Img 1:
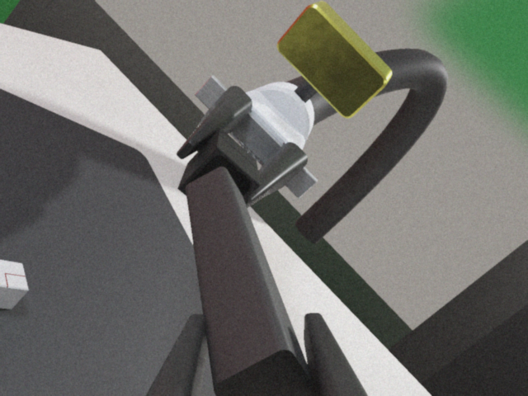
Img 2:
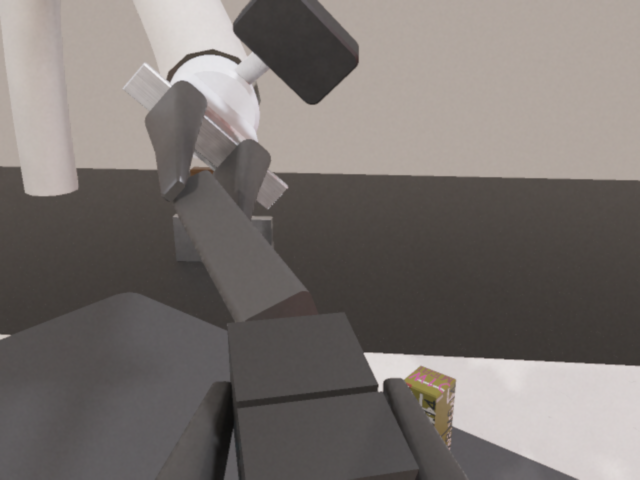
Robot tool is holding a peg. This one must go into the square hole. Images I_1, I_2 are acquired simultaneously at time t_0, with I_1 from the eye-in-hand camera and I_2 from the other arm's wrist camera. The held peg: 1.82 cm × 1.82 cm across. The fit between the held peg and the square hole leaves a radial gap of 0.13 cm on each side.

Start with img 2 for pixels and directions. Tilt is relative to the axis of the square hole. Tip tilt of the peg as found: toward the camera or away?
As found, the tip is tilted 3° away from the camera.

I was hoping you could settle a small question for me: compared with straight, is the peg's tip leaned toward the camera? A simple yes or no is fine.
No

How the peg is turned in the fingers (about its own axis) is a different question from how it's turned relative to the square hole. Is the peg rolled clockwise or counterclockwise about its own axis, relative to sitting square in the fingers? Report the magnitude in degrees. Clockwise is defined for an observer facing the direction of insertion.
Counterclockwise, 26 deg

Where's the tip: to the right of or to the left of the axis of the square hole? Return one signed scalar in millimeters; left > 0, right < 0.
-1.8

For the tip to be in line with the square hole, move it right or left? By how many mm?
Left, 1.8 mm

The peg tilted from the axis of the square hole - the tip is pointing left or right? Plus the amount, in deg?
Right, 11 deg

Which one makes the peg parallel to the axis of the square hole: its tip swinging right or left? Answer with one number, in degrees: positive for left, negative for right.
11

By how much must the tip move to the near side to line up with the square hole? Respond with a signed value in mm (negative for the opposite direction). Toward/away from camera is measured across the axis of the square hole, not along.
0.4

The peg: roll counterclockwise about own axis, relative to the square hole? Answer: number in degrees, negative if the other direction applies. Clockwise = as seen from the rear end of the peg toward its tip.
-19
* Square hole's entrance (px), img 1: (219,187)
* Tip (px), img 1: (214,193)
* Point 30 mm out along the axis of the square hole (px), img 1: (216,211)
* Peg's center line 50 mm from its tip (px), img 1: (232,262)
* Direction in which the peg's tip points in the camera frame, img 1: [-0.20, -0.42, 0.88]
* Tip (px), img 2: (286,333)
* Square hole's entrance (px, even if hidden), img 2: (286,365)
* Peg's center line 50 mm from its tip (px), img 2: (231,251)
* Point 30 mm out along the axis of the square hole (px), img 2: (269,299)
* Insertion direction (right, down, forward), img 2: [0.20, 0.39, -0.90]
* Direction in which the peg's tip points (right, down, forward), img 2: [0.39, 0.38, -0.84]
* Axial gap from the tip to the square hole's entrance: 12.7 mm
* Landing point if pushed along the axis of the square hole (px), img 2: (295,364)
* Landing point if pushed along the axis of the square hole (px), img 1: (215,184)

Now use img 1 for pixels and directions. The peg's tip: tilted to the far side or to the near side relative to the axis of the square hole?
Near side

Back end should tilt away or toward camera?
toward
